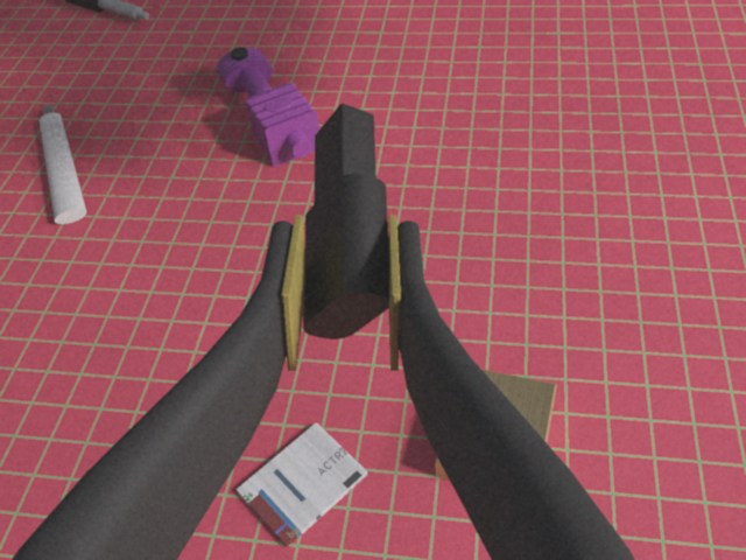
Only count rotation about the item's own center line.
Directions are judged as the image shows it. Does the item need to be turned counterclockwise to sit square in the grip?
yes
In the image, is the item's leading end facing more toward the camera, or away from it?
away
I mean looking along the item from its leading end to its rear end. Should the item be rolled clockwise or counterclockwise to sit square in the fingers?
clockwise
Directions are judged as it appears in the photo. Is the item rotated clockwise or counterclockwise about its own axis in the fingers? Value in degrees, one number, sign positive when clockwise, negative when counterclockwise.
+31
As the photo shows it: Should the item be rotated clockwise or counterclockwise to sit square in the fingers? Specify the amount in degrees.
counterclockwise, 31 deg
